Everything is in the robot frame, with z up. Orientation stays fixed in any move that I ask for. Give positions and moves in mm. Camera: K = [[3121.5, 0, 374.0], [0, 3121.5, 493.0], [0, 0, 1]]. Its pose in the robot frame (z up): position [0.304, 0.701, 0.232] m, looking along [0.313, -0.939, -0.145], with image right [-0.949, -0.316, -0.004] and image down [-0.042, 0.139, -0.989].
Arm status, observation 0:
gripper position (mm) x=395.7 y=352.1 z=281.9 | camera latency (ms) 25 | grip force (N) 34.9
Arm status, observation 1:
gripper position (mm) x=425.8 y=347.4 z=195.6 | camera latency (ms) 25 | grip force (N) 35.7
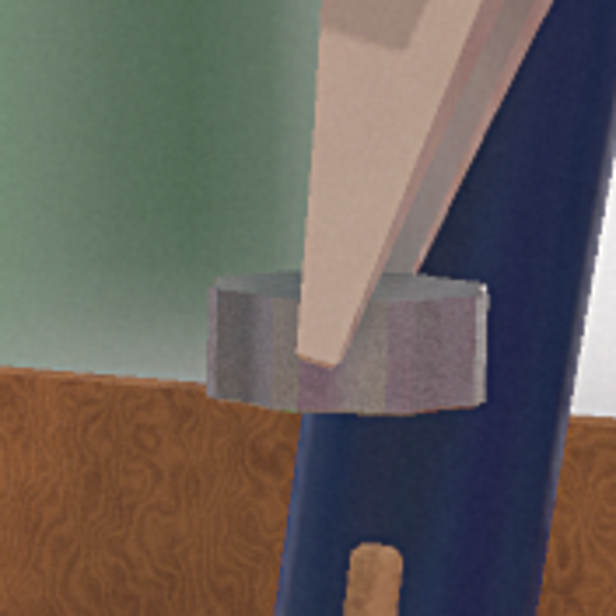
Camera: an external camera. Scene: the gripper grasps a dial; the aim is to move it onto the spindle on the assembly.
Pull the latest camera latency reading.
25 ms
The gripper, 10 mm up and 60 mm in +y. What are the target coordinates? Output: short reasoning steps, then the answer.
Now at x=425.8 y=347.4 z=195.6
Move by x=0.0 y=60.0 z=10.0
x: 425.8 + 0.0 = 425.8
y: 347.4 + 60.0 = 407.4
z: 195.6 + 10.0 = 205.6
Final answer: x=425.8 y=407.4 z=205.6
